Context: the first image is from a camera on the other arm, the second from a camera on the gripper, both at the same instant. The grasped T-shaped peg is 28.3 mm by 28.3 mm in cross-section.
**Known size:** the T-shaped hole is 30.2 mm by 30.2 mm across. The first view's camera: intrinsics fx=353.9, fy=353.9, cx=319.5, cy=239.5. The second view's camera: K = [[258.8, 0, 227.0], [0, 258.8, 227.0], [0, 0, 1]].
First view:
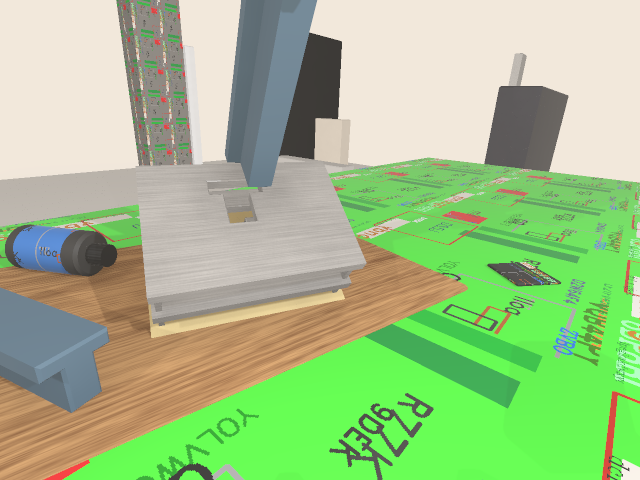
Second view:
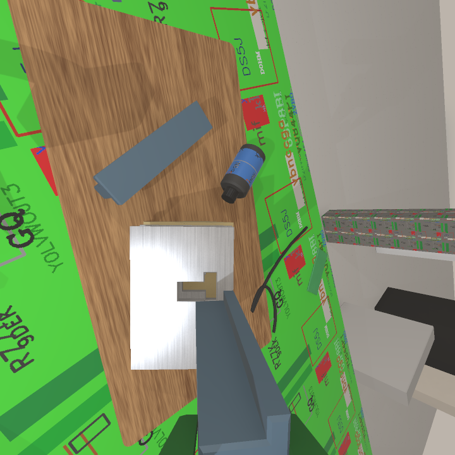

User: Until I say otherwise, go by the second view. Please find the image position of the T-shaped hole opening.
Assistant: [196, 291]

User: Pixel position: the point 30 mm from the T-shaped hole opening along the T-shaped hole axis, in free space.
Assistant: [193, 304]

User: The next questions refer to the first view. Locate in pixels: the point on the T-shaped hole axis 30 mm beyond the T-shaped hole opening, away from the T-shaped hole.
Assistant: [244, 162]

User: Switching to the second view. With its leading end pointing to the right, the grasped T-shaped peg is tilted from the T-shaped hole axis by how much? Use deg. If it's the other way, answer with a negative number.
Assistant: -6

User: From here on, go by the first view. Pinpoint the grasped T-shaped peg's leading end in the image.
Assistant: [253, 171]

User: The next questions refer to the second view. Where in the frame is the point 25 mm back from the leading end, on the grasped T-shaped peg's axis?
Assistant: [217, 323]

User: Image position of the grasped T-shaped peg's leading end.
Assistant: [214, 308]

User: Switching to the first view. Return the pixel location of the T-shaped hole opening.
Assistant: [238, 200]

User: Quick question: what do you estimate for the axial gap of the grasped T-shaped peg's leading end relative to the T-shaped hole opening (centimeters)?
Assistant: 0.81

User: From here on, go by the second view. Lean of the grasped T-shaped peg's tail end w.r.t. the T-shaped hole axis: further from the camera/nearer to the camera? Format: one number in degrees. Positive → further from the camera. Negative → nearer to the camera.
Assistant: 1

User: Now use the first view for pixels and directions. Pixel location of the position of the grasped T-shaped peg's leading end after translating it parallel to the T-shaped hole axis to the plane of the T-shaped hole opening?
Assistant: [251, 181]

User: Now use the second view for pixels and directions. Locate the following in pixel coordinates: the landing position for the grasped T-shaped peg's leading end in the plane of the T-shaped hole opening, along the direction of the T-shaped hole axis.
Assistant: [214, 304]

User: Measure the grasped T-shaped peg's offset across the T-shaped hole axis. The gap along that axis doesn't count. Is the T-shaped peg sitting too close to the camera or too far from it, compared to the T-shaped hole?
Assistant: Too far
